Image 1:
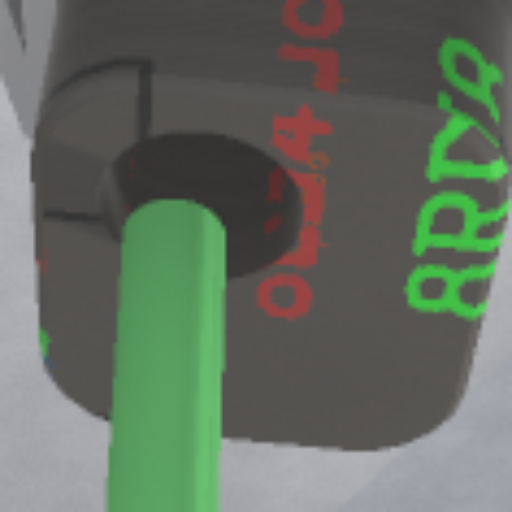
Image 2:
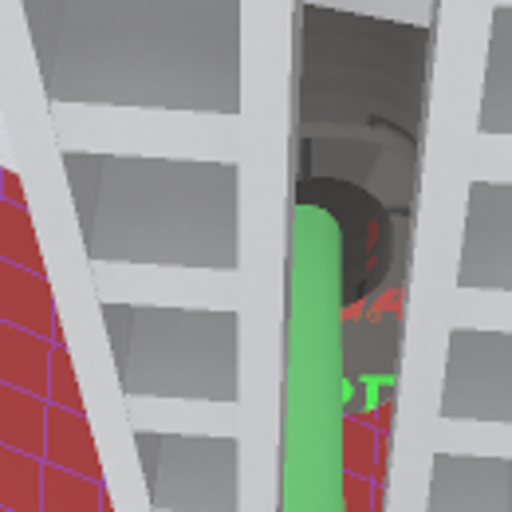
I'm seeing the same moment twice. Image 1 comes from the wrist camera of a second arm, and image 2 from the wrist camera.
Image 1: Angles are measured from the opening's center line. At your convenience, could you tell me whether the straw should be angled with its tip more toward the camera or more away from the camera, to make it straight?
Toward
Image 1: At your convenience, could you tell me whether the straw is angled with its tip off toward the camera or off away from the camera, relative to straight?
Away
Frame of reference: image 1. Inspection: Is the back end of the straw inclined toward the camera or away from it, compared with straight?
The back end is inclined 2° toward the camera.
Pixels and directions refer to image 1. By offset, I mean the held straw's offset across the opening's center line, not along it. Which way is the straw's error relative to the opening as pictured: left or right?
Left
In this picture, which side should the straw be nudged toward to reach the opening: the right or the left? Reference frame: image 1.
It should be nudged toward the right.
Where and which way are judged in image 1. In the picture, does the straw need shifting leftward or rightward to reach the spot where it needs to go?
It needs shifting rightward.
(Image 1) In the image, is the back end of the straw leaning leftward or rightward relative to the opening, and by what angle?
Rightward, 3°
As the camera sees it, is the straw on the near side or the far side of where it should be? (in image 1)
the far side
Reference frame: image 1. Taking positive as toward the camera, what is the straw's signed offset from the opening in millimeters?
-2 mm
